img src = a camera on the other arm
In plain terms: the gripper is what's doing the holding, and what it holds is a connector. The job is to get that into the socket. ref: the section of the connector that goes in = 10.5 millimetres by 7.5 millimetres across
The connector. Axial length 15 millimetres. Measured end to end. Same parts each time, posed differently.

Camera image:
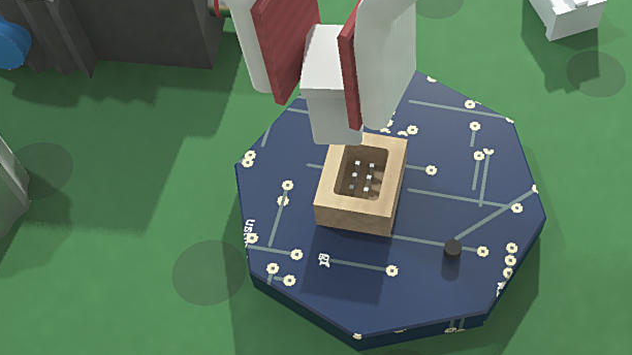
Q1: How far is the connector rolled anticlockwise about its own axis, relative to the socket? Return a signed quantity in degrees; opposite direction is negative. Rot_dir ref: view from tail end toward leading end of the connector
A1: 8

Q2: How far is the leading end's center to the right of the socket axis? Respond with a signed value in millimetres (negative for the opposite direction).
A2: -2.9

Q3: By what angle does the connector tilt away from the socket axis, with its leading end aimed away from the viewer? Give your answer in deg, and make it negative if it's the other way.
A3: -1

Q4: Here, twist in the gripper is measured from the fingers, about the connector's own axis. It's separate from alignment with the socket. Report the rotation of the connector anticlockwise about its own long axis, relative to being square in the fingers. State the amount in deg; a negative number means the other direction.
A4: 20

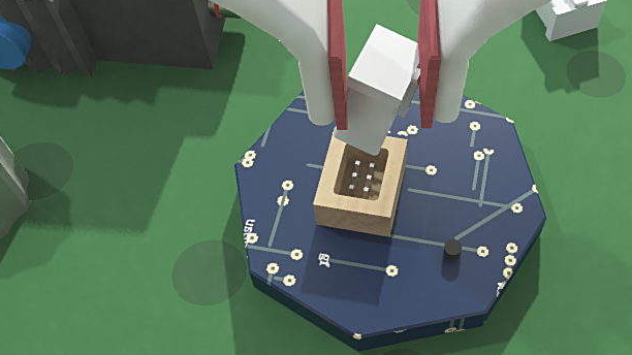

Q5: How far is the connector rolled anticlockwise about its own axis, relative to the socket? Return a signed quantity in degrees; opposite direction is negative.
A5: -9

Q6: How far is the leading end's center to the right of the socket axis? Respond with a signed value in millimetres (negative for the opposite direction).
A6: 0.9

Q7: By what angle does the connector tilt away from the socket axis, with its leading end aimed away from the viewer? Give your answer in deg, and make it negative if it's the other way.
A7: -3

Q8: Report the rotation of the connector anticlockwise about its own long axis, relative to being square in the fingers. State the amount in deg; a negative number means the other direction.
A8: -21

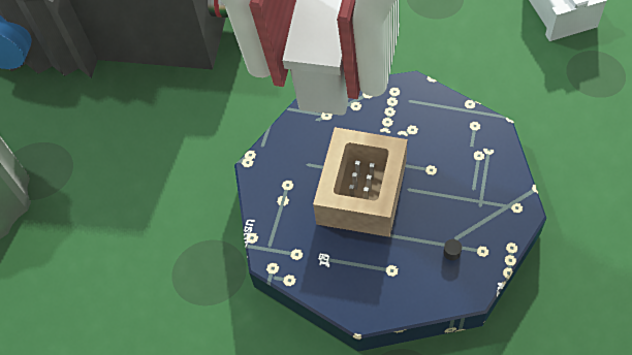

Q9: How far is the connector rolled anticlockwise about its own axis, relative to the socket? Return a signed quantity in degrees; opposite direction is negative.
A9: 3

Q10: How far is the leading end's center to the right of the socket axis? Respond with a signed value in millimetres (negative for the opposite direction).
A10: -4.6

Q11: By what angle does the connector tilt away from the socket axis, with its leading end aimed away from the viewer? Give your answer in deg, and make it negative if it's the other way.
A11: 6

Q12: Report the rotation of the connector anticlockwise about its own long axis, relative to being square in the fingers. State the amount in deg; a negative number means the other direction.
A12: 3

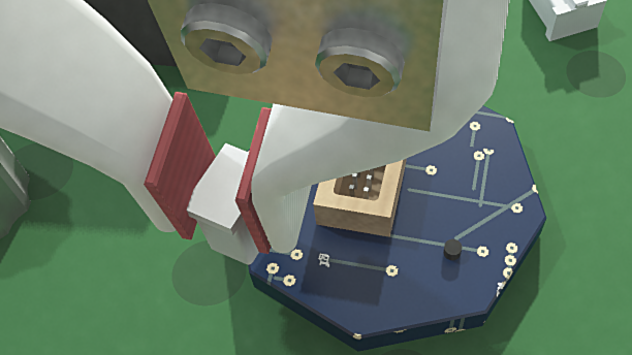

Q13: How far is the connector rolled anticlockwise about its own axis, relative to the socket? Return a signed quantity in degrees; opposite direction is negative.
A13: -15

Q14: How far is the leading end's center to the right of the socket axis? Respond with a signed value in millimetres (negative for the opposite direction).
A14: -20.0

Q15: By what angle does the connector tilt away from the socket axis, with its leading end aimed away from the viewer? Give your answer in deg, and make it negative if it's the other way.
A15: 1

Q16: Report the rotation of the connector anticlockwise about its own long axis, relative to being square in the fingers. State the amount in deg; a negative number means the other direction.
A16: -15

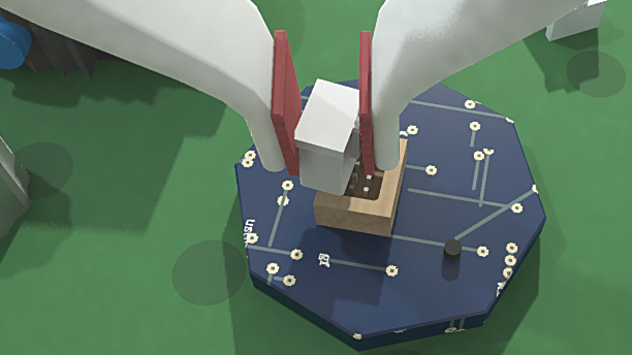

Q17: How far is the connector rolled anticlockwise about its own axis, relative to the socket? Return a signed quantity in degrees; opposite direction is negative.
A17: -5

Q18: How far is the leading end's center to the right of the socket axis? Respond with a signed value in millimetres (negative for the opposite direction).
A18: -5.1

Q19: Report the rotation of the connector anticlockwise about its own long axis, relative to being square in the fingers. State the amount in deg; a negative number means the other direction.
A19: -16

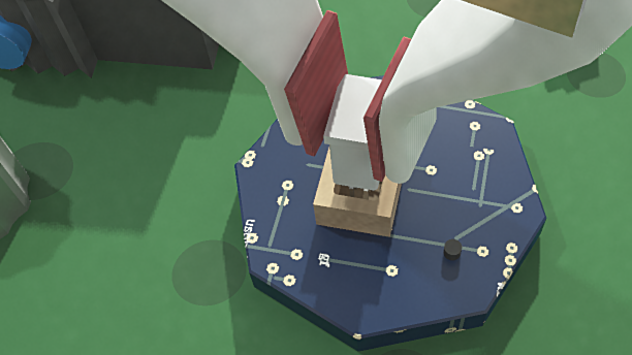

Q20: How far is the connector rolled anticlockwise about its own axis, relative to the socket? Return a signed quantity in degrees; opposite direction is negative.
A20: 0

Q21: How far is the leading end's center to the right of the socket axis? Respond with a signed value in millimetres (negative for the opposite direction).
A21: 0.0

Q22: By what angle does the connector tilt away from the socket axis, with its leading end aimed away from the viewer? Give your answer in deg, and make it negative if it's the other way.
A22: 0

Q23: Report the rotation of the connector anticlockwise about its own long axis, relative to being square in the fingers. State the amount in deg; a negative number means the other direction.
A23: 13

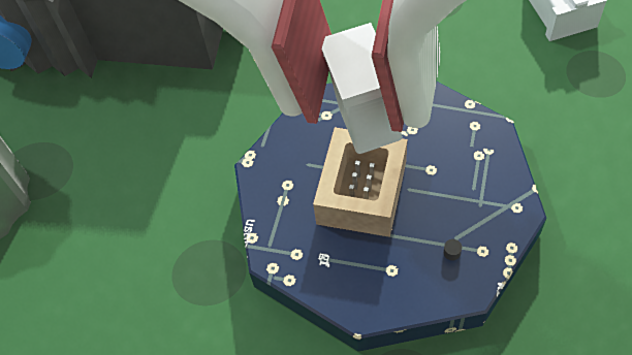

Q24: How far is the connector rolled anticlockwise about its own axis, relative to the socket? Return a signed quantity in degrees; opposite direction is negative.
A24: 29

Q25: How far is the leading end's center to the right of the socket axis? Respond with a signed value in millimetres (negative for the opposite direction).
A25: 1.6

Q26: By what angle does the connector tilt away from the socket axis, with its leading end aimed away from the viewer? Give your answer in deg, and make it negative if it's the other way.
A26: -1

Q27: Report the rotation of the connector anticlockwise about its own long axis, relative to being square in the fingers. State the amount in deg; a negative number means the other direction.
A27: 29

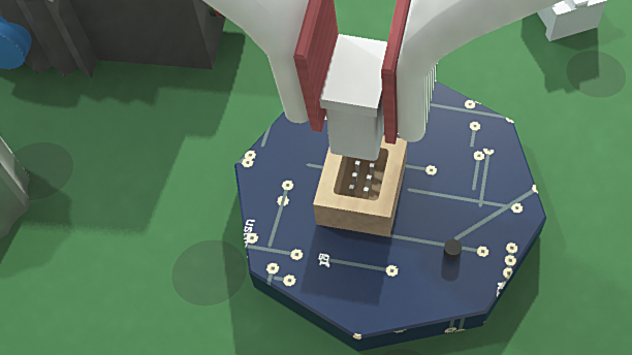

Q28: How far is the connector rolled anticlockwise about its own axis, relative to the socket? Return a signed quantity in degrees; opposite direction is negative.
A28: 0

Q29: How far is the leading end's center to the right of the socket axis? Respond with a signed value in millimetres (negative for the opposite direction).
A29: 0.0

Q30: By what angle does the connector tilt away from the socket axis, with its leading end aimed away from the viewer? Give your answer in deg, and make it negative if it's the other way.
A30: 0

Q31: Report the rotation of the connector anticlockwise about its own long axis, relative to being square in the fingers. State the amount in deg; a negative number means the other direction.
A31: 0
